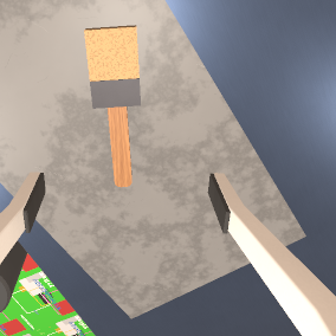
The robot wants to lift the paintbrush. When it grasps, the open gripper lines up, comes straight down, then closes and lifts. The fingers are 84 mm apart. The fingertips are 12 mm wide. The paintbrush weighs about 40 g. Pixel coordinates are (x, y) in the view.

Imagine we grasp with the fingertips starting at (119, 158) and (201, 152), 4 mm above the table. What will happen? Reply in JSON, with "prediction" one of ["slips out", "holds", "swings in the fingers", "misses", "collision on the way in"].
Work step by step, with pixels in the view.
Way in: a finger hits the paintbrush at (119, 166).
Answer: {"prediction": "collision on the way in"}
